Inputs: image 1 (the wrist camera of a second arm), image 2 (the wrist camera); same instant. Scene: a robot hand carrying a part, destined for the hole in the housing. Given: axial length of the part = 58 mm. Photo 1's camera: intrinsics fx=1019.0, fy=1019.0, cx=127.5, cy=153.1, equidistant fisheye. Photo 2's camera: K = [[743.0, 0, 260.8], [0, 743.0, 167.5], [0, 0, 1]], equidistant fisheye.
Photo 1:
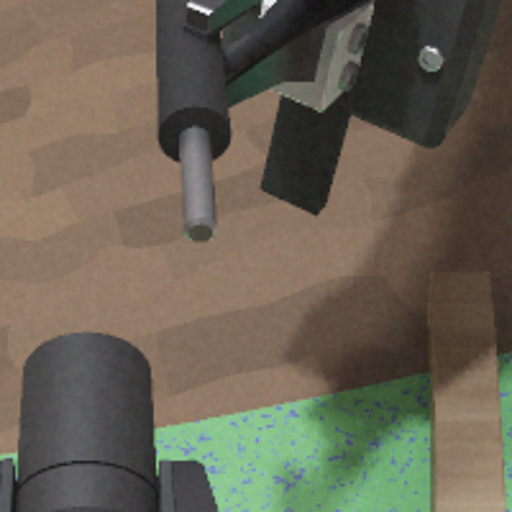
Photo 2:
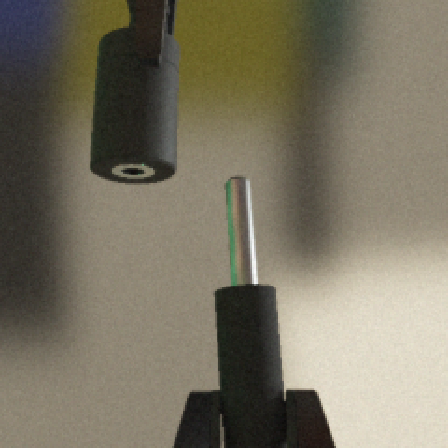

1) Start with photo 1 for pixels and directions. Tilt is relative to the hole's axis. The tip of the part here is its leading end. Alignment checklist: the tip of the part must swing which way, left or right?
right
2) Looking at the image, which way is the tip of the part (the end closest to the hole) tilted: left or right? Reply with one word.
left
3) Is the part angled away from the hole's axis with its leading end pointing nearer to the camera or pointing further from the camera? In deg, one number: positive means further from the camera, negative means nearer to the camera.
2.9
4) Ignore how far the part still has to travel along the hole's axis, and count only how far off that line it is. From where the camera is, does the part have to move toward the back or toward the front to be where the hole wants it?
back
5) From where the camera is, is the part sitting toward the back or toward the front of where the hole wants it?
front
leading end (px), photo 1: (200, 233)
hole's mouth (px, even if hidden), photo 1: (87, 374)
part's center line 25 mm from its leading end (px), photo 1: (192, 104)
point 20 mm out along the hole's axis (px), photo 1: (87, 264)
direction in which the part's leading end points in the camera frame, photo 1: [-0.01, 0.63, -0.78]
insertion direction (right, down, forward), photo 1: [0.03, 0.58, -0.81]
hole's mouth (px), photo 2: (133, 171)
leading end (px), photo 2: (237, 179)
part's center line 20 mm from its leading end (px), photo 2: (245, 303)
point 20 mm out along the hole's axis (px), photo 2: (129, 282)
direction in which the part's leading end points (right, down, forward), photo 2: [-0.07, -0.93, 0.35]
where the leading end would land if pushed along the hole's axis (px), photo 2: (237, 147)
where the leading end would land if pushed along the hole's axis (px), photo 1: (204, 265)
